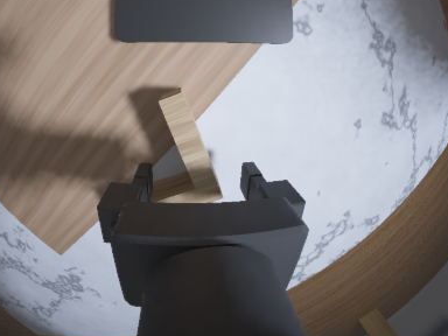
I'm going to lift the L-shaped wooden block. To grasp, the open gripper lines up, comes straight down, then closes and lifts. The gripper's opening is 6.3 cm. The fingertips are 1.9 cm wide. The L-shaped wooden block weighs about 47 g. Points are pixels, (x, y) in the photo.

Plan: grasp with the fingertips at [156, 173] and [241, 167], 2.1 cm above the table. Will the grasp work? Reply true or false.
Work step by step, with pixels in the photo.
Way in: clear.
The fingers overlap it by 1.2 cm from their tips.
Width at the pads: 2.1 cm
Once gripped, the pads press on it about 15° from head-on.
Weight: about 47 g
Center of mass: [177, 170], 1.9 cm horizontally from the middle of where it's gripped
The pads can hold that.
Answer: true
